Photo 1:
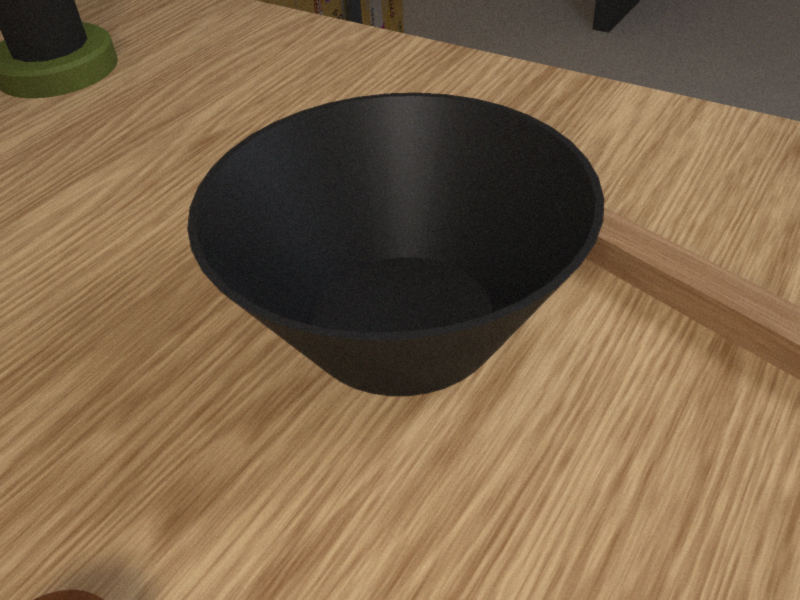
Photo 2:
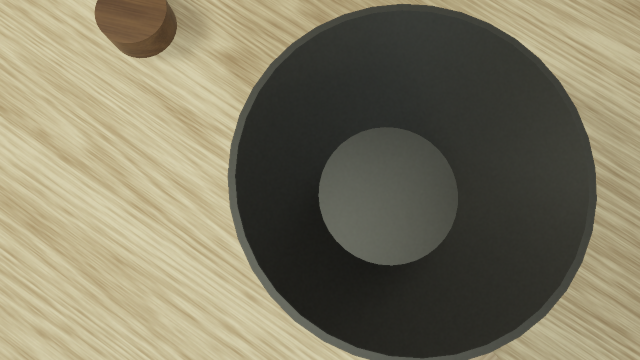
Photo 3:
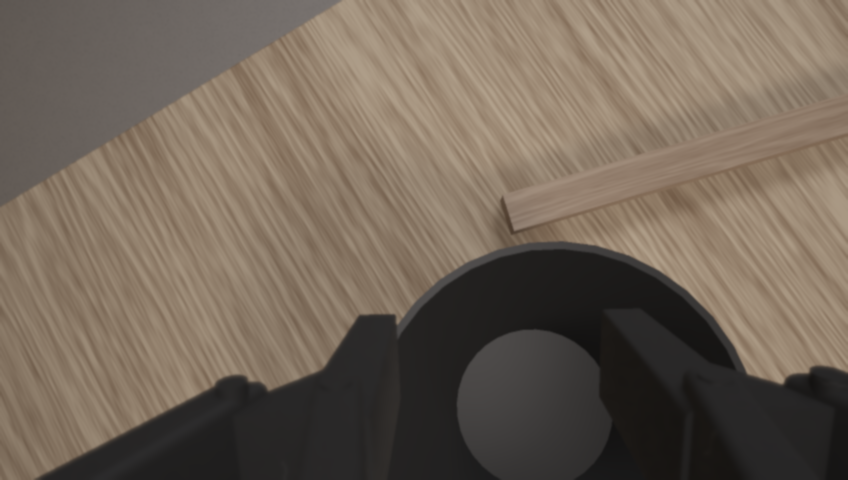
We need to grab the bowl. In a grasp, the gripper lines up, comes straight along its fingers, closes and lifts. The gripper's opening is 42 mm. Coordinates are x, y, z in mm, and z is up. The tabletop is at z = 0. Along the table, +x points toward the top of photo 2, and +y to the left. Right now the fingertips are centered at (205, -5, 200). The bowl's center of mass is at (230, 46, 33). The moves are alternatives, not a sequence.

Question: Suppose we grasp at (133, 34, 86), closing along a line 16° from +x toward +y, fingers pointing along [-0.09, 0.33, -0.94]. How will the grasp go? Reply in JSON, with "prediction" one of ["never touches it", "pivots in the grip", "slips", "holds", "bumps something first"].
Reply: {"prediction": "never touches it"}

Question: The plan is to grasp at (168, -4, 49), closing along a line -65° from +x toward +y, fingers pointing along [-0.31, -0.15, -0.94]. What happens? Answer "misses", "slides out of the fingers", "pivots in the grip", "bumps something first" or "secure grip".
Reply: bumps something first
